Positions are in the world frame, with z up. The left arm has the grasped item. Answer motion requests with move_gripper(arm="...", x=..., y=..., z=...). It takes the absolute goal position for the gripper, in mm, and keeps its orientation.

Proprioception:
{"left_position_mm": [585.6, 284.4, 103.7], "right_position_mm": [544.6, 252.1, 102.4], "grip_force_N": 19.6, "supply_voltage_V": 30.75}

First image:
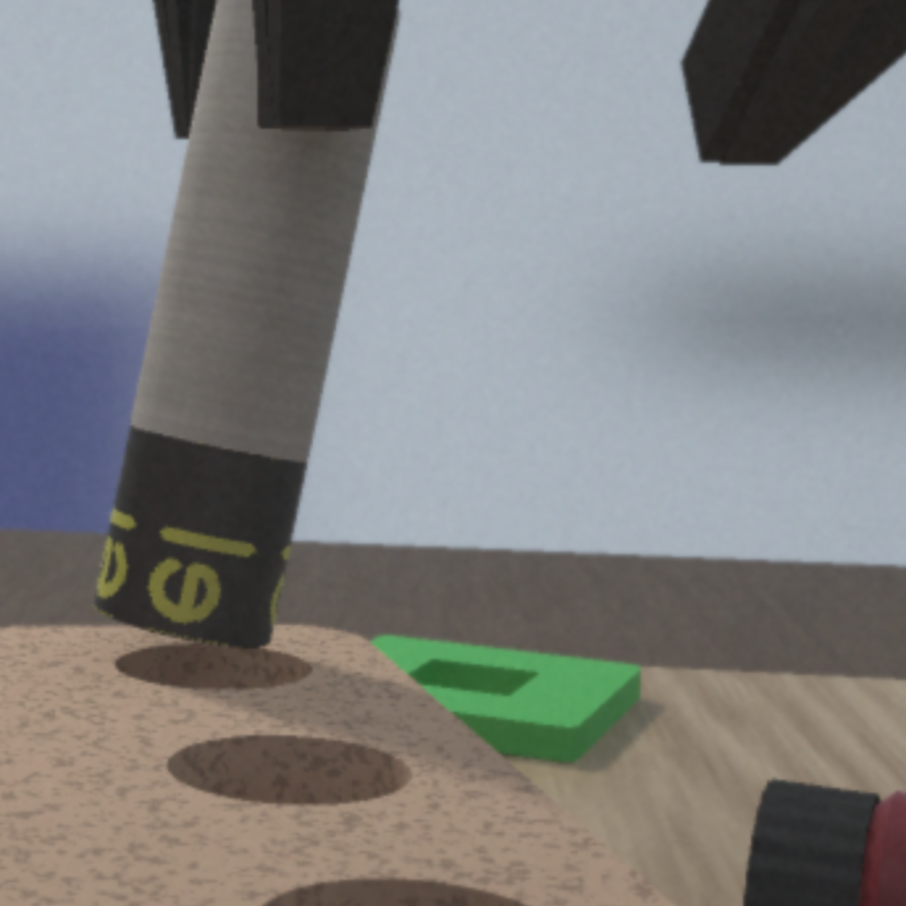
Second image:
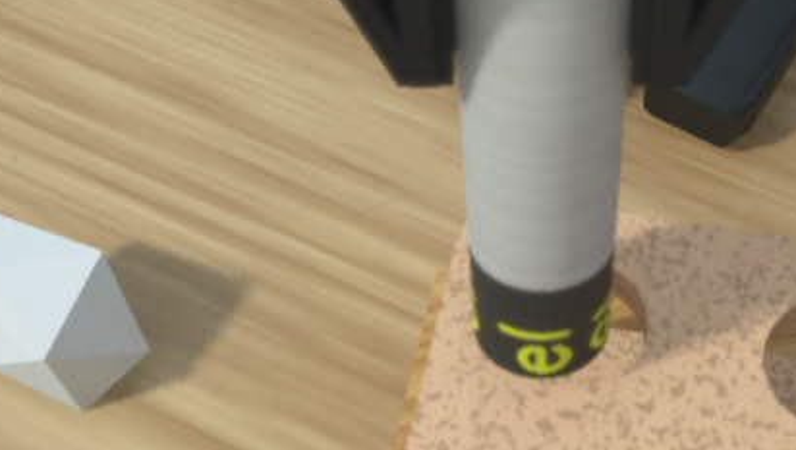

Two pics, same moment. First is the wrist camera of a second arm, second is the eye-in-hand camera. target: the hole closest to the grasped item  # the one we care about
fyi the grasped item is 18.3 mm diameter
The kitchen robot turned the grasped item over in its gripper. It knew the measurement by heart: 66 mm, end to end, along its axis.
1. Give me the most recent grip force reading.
19.6 N
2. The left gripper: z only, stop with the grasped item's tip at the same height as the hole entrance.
move_gripper(arm="left", x=585.6, y=284.4, z=100.8)
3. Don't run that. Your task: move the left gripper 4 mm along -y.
move_gripper(arm="left", x=585.6, y=280.4, z=103.7)
